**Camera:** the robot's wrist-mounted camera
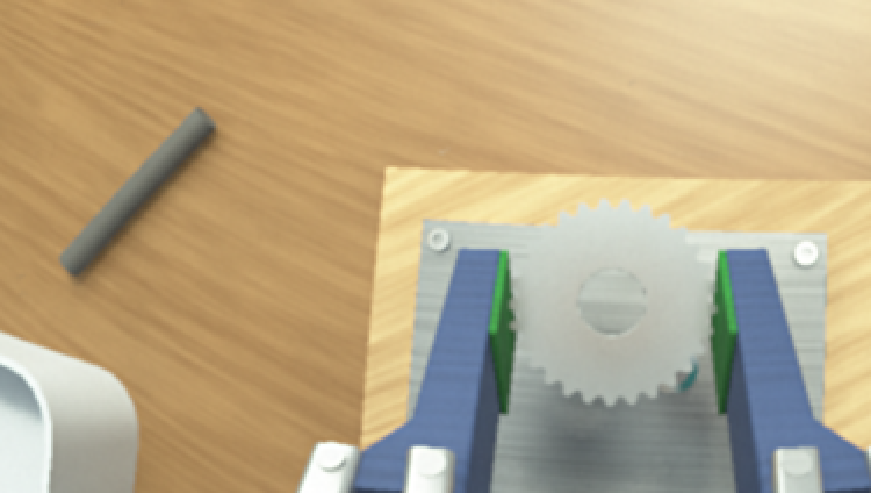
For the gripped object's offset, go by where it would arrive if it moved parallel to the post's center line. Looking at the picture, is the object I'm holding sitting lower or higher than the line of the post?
higher

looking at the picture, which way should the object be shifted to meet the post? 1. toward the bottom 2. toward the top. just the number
1

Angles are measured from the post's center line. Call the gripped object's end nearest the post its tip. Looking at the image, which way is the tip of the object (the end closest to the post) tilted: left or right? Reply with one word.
left

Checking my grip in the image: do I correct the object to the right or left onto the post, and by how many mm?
Right, 11.0 mm

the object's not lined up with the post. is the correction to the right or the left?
to the right
